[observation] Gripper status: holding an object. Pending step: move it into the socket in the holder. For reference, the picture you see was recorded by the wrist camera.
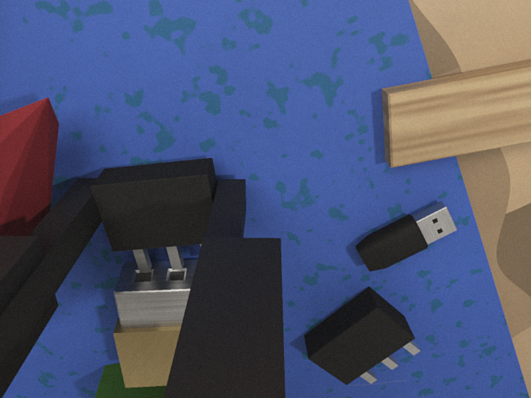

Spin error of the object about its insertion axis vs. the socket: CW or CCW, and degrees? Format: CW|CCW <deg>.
CW 4
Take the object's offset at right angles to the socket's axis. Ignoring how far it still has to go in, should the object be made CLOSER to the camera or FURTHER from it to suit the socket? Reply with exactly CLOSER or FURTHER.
CLOSER
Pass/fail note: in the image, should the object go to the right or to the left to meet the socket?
To the left
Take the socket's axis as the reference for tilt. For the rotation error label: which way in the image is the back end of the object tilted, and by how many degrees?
Left, 7°
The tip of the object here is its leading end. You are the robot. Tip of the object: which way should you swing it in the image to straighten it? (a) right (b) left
b
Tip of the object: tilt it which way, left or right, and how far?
7° to the left
